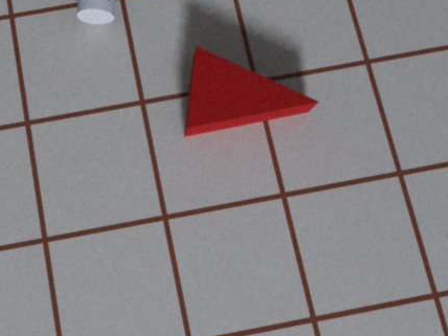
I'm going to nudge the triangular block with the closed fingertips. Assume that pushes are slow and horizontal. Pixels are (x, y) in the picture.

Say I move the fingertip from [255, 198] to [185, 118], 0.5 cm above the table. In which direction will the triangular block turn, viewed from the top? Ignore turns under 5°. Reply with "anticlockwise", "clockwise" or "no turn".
clockwise
